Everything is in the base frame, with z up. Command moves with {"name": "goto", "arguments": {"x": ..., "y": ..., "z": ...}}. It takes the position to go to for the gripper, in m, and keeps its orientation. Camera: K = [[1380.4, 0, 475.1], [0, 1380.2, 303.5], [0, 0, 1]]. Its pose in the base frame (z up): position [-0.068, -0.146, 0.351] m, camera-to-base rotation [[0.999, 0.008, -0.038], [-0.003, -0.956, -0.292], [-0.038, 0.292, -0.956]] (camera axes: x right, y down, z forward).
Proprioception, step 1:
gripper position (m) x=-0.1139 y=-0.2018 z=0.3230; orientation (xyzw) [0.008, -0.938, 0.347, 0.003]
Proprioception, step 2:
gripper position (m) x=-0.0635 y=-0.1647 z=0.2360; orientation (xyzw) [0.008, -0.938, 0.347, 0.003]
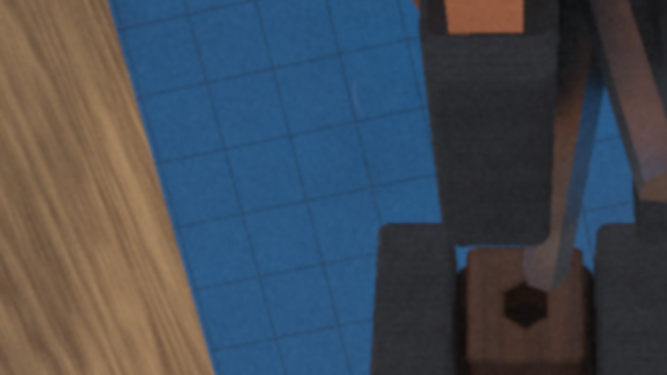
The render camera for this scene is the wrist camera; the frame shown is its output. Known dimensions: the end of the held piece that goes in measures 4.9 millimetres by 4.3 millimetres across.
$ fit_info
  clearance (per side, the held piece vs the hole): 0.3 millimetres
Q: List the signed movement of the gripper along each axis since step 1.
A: x=0.0504 y=0.0371 z=-0.0870
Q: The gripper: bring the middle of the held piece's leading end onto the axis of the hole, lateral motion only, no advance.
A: {"name": "goto", "arguments": {"x": -0.0656, "y": -0.1647, "z": 0.2360}}
